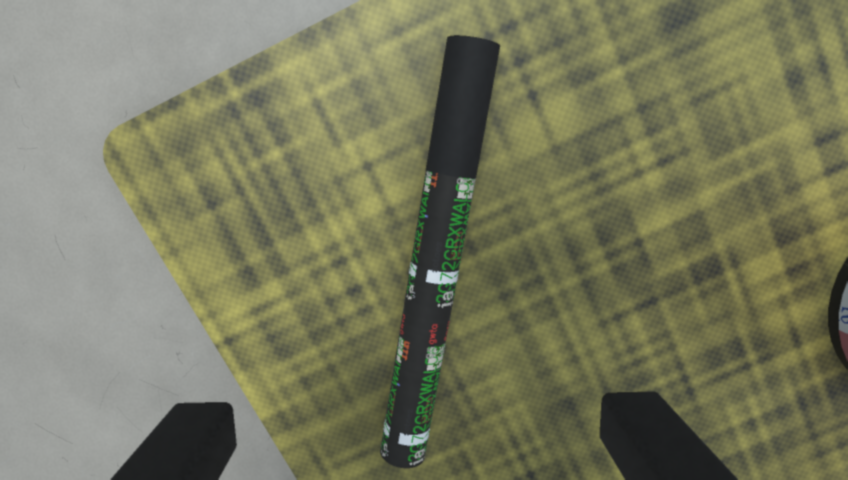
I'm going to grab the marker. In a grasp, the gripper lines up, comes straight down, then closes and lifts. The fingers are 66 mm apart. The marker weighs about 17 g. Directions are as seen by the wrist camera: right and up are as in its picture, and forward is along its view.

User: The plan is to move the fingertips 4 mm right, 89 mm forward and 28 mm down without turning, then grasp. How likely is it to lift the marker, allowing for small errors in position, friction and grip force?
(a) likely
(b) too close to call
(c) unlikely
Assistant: a
